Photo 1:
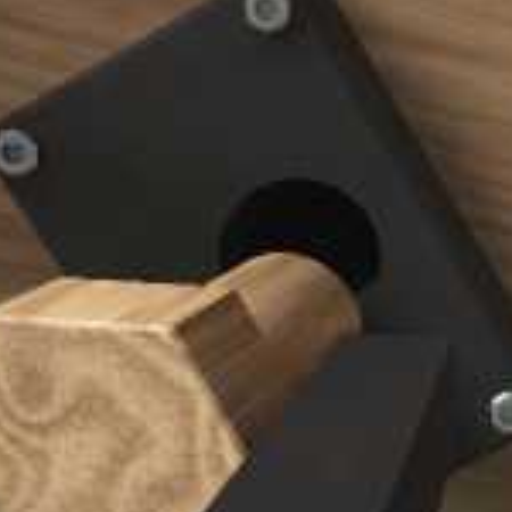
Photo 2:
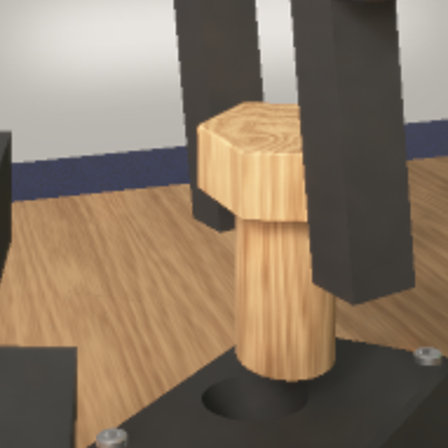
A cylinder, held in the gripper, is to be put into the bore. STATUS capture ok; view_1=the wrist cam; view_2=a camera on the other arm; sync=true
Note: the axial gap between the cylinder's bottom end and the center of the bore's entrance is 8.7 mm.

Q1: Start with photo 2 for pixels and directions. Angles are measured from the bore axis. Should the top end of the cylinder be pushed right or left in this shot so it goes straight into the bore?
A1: Left.
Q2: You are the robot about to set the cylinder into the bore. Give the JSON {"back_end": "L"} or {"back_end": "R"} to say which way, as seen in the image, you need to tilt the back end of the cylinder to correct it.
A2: {"back_end": "L"}
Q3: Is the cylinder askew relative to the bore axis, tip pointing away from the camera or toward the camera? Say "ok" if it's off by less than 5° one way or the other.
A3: away
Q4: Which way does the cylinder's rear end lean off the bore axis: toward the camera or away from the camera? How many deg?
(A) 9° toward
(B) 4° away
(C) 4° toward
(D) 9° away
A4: A
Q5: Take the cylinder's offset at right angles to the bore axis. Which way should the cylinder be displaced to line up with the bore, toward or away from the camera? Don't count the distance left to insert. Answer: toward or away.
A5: toward
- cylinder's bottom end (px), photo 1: (286, 329)
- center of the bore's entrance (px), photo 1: (300, 257)
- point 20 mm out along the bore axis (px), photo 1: (272, 294)
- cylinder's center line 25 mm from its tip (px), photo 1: (213, 387)
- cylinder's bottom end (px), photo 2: (285, 352)
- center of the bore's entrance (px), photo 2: (254, 397)
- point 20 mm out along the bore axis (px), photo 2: (248, 311)
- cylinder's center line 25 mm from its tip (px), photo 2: (286, 253)
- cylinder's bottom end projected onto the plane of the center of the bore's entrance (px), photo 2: (287, 389)
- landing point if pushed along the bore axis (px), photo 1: (297, 312)
